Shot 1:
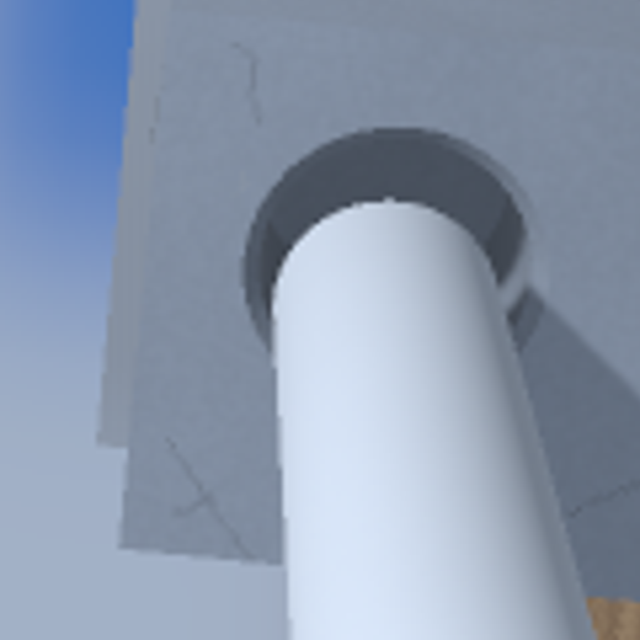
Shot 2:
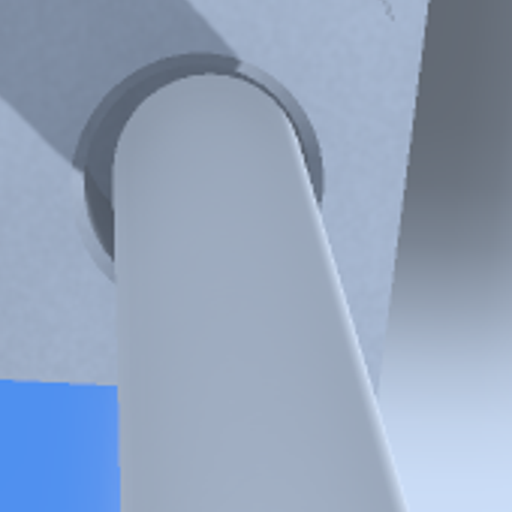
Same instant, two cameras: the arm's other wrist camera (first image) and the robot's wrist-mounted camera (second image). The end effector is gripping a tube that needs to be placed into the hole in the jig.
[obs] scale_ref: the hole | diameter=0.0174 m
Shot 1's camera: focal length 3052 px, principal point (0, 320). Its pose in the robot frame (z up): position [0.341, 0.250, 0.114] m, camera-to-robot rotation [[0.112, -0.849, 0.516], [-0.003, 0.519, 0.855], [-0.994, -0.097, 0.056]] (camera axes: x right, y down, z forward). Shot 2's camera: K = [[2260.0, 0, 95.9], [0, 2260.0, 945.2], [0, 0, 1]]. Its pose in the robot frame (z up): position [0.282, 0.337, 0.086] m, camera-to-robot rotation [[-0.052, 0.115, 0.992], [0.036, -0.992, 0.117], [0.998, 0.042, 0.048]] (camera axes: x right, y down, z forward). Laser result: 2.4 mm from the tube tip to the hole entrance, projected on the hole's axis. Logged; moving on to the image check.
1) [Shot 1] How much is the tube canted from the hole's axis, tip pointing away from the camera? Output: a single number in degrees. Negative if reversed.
1
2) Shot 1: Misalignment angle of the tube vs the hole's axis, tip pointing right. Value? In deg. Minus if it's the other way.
-1
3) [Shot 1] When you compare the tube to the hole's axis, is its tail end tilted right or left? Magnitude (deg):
Right, 1°
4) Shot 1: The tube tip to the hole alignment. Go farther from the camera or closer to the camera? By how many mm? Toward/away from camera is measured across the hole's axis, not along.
Closer, 1.5 mm
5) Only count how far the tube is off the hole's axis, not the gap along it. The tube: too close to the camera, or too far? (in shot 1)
Too far
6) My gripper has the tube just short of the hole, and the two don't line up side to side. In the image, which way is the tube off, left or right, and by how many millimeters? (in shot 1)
Left, 0.8 mm
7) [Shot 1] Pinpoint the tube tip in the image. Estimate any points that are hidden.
(385, 308)
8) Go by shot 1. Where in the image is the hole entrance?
(395, 273)
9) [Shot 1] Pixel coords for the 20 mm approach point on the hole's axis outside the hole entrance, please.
(407, 387)
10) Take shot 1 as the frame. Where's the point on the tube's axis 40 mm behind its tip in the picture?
(426, 558)
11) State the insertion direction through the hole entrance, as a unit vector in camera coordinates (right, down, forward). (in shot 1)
[0.09, -0.34, 0.94]
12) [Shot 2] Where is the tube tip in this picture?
(207, 173)
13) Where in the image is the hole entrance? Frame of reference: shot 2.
(197, 186)
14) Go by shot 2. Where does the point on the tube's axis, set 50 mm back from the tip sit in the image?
(243, 403)
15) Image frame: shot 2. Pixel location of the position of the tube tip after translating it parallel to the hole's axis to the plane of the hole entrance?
(205, 165)
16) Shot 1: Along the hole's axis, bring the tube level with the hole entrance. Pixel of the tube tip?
(384, 295)
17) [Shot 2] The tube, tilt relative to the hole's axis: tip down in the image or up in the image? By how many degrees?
Up, 1°
